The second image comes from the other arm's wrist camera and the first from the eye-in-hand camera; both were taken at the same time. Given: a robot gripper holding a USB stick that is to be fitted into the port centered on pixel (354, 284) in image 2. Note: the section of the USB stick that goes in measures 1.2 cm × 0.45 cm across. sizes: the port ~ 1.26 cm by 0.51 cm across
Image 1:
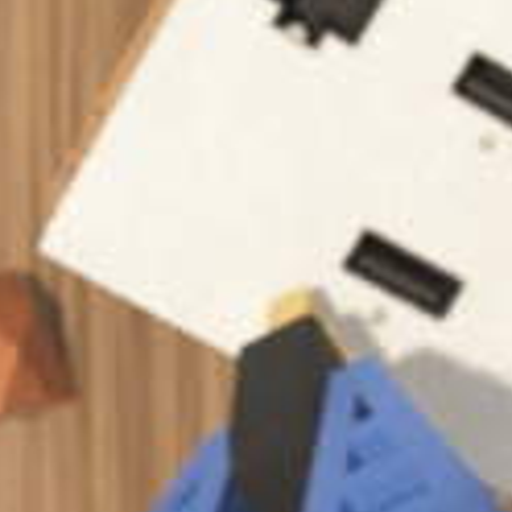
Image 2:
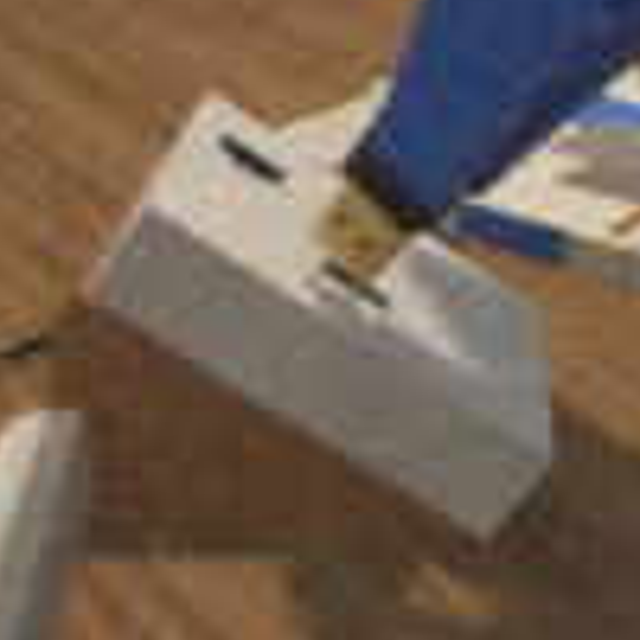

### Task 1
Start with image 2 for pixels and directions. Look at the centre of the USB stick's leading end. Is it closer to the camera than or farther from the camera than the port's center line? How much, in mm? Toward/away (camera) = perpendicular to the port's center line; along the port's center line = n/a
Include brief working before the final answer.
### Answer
Image 2: tip at (340, 257), port at (354, 284)
Image 1: tip at (315, 337), port at (403, 275)
Let g be the gap along the axis, d the offset away from image 2's camera, and s the offset to the right in image 2
s ≈ -4.3 mm
In image 2 it looks 2.0 mm out along the axis: 0.93 g + 0.38 d = 2.0
In image 1 it looks -10.4 mm across the axis (right is positive): 0.82 d + 0.57 s = -10.4
Solving: g = 6.1 mm, d = -9.7 mm
Final answer: 9.7 mm closer
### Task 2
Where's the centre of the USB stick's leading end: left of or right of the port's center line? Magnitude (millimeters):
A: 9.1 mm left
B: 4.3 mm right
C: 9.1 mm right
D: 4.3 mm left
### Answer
D
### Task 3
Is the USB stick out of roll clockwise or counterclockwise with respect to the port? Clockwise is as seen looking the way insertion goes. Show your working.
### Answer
Across its tip, its midline runs from (315, 230) to (366, 284)
Matched to the port, that would run from (308, 236) to (372, 278)
So it's rolled about 30° clockwise
Final answer: clockwise
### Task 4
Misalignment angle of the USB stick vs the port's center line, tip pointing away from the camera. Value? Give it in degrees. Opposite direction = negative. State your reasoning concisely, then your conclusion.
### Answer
If it were straight, the USB stick would be seen about 68° from end-on
It's seen about 64° from end-on
Its rear end leans 68 - 64 = 4° closer to the camera, so its tip points farther from the camera
Final answer: 4
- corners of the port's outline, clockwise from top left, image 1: (365, 227), (466, 282), (441, 321), (340, 267)
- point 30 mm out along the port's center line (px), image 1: (434, 387)
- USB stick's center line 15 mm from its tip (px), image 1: (314, 407)
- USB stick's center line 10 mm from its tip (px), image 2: (377, 210)
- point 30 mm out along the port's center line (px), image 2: (462, 139)
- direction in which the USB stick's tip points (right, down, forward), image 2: [-0.58, 0.71, 0.40]
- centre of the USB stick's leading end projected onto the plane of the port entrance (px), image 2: (318, 287)
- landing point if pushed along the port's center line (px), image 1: (313, 316)
